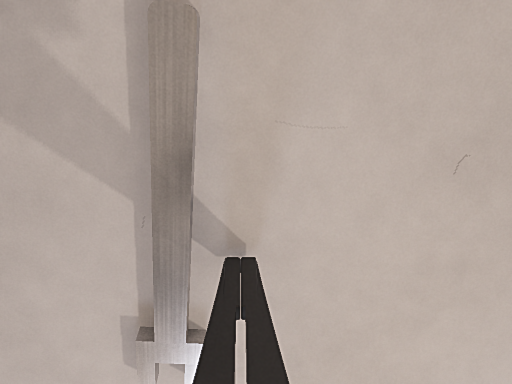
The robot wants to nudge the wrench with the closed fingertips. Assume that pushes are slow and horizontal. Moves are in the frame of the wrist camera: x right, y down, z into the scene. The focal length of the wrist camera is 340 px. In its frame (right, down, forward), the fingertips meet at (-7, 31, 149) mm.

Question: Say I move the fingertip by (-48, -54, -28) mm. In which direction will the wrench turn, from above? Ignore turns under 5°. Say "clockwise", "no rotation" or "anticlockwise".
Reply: anticlockwise

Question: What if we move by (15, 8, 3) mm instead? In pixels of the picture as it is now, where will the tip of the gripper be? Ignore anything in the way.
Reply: (273, 280)

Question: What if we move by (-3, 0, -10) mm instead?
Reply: (232, 268)

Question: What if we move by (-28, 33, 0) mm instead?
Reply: (175, 339)
